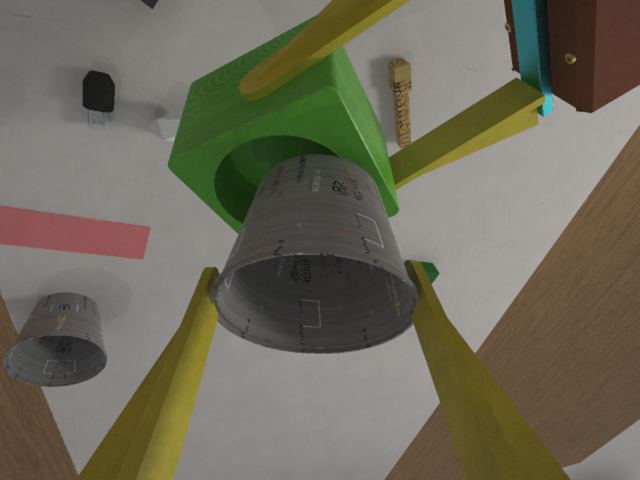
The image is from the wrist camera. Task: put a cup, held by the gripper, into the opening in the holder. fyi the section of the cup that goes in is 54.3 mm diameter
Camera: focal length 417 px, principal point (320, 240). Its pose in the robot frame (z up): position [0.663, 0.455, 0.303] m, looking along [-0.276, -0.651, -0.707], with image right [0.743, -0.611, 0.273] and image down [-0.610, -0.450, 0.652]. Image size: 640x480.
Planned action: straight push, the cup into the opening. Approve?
No. Swing the cup's tail end 3 deg right, pivoting on its leading end. Move the cup 15.2 mm left and 4.5 mm toward the camera. Then push it straight in.
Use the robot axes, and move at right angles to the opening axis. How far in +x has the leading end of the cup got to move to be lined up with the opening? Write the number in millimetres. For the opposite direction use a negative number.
-8.4
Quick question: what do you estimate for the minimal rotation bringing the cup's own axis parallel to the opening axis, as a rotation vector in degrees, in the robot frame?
[1, 3, 0]
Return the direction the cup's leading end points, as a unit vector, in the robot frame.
[0.33, -0.05, -0.94]
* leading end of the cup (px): (318, 201)
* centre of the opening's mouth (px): (284, 191)
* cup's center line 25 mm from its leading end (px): (316, 245)
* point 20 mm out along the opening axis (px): (283, 225)
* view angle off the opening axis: 45 deg
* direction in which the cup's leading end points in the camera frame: [0.02, -0.79, 0.61]
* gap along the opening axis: 1.8 mm
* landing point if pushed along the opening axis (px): (318, 198)
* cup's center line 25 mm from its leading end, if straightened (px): (320, 245)
